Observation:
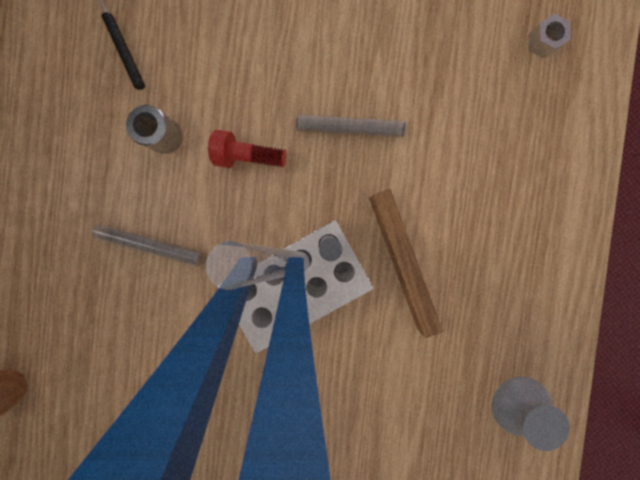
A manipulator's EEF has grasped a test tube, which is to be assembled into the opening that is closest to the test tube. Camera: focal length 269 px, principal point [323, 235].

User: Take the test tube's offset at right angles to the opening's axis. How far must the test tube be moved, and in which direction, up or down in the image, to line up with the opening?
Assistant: 2.4 mm down

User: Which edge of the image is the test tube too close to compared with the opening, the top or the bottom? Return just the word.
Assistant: top

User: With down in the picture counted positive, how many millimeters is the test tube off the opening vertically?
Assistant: -2.4 mm

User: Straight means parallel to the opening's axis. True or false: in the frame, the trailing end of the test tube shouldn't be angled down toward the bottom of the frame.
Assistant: False

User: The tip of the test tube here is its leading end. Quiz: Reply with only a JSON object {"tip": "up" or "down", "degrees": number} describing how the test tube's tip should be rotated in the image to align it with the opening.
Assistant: {"tip": "up", "degrees": 6}

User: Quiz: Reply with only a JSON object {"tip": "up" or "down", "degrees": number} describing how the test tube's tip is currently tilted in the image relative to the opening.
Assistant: {"tip": "down", "degrees": 6}

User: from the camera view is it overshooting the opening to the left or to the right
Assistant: to the right

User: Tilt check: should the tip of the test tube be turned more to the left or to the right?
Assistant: left
